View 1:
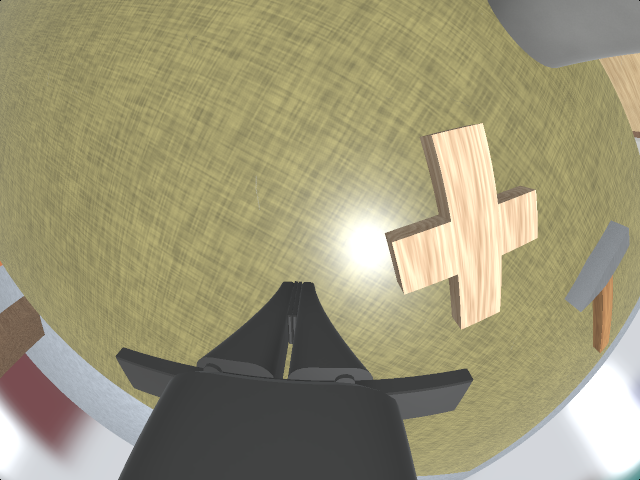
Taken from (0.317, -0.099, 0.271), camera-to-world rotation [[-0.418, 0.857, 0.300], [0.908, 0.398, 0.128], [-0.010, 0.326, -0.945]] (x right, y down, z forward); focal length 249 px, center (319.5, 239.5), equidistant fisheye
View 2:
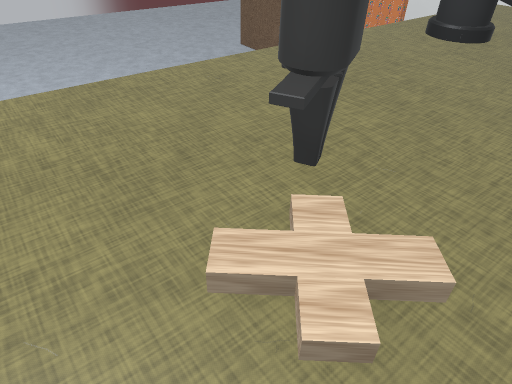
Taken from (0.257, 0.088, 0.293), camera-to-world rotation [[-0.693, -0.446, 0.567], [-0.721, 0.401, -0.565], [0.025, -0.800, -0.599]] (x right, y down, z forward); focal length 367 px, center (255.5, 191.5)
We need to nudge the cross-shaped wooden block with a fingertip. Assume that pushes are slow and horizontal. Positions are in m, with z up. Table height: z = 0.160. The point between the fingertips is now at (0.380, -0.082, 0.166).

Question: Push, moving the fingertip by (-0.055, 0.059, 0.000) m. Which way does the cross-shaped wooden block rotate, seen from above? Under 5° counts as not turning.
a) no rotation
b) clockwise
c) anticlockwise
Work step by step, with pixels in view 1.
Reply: The push goes from (298, 294) to (453, 245).
In view 1, it goes mostly right.
The center of mass is at (472, 235).
The push's line passes through the center of mass.
Pushing right, through the center of mass, slides it with almost no turn.
Answer: a

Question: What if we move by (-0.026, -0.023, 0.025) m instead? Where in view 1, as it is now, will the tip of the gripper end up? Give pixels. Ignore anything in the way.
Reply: (261, 251)
